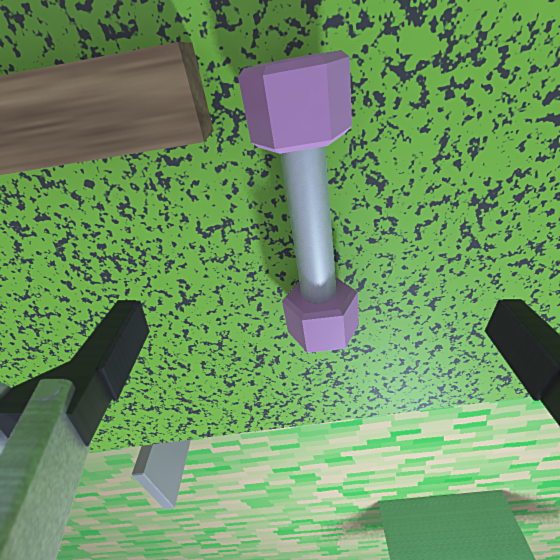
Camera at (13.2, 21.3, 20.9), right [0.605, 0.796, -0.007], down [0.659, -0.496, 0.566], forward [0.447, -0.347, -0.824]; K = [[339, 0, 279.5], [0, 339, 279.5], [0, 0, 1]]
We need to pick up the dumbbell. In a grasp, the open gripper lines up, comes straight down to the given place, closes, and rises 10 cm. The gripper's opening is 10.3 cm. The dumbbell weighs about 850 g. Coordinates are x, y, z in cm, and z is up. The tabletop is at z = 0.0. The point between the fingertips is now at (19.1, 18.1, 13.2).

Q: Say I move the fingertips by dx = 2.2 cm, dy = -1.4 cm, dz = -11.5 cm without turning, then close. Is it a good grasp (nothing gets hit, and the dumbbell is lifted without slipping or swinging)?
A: Yes

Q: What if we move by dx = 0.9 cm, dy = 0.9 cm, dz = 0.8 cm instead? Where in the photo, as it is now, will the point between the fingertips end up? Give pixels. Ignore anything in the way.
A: (364, 337)

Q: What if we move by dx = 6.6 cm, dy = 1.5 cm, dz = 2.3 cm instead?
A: (479, 469)
